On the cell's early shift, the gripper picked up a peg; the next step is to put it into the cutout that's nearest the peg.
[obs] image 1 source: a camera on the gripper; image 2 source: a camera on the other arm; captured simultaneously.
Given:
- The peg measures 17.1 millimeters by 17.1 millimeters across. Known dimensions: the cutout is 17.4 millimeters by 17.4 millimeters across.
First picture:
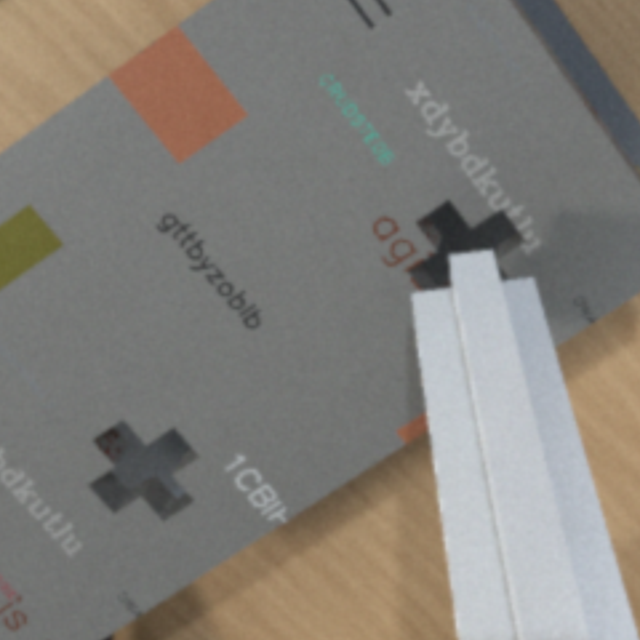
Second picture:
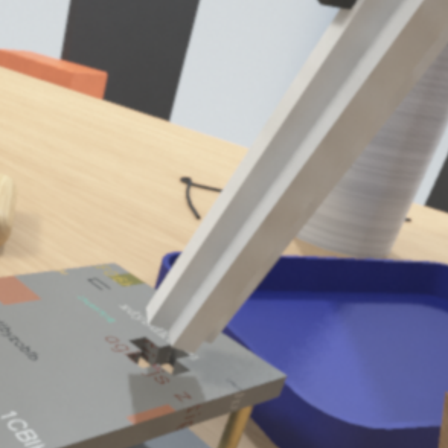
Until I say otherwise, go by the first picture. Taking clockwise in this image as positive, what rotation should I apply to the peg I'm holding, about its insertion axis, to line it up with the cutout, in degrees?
-33°
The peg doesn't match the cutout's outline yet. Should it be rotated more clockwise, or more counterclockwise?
It should be rotated more counterclockwise.
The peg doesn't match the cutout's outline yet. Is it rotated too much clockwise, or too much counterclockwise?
It's rotated too much clockwise.
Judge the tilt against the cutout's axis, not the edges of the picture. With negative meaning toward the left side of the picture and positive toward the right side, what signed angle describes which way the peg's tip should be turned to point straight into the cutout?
+14°
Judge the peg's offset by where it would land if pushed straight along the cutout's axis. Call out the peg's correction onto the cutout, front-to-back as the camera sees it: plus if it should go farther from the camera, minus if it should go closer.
-2.3 mm
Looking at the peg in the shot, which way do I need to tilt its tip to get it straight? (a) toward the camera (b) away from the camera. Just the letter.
b
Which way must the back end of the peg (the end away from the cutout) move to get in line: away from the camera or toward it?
Toward it
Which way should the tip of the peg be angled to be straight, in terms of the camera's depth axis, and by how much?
Away from the camera, 12°
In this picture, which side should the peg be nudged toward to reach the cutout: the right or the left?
It should be nudged toward the left.
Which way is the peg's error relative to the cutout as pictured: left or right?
Right
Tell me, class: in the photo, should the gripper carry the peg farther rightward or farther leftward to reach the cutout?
It should carry it farther leftward.
